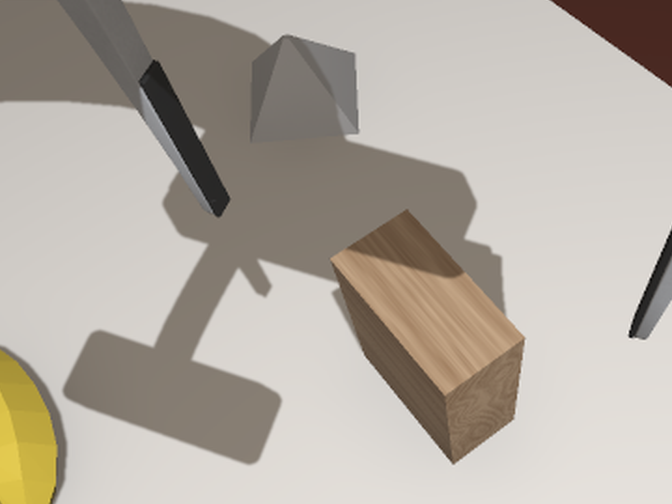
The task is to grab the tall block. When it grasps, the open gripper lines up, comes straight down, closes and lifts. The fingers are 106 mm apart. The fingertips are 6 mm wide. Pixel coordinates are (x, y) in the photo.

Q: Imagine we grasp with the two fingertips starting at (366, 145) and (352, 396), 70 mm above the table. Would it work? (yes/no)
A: no
